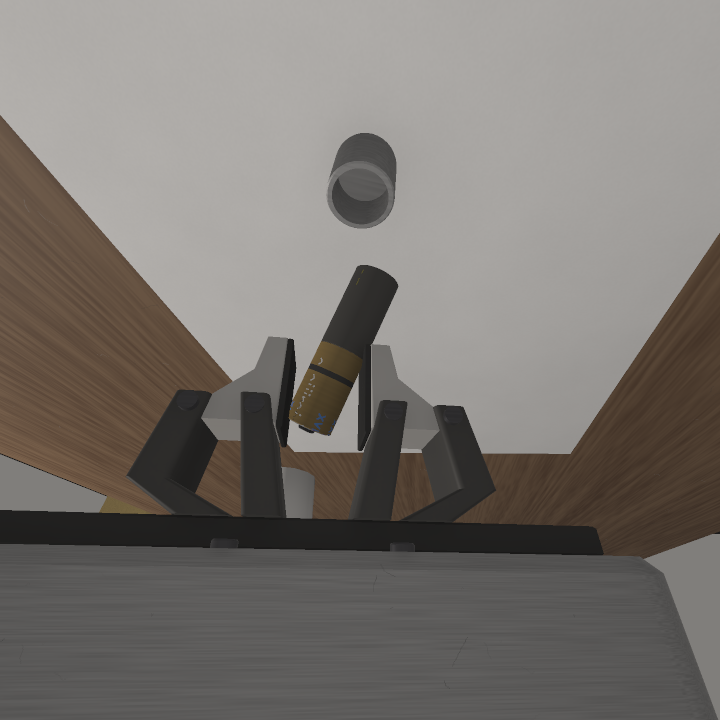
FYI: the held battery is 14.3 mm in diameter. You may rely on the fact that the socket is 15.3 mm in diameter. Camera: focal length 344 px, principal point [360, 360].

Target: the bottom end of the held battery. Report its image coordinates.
[377, 277]

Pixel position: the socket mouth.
[360, 198]

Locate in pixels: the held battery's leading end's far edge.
[379, 286]

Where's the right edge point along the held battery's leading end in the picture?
[398, 286]

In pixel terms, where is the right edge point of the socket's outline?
[388, 202]

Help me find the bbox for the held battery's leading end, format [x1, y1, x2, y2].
[356, 263, 398, 289]

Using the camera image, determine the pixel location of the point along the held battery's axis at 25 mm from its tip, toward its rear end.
[343, 349]

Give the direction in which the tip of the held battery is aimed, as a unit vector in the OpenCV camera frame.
[0.41, -0.90, 0.14]

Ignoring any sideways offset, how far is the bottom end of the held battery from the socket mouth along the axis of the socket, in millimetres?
4.7 mm

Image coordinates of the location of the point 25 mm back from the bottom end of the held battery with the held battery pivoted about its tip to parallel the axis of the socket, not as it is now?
[371, 337]

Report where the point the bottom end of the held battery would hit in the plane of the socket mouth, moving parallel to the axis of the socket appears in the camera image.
[378, 267]

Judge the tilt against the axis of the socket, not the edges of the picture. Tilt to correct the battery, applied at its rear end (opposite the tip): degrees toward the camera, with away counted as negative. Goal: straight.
28.9°

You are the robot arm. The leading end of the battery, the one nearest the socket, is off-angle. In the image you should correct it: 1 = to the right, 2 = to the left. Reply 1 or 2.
2

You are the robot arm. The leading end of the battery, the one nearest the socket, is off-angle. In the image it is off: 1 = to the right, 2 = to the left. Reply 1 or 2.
1

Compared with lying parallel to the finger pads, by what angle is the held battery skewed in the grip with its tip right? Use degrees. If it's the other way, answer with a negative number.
21.2

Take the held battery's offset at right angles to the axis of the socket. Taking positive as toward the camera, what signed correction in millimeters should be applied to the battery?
+21.7 mm

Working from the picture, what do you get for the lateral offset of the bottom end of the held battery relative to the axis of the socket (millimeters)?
23.1 mm
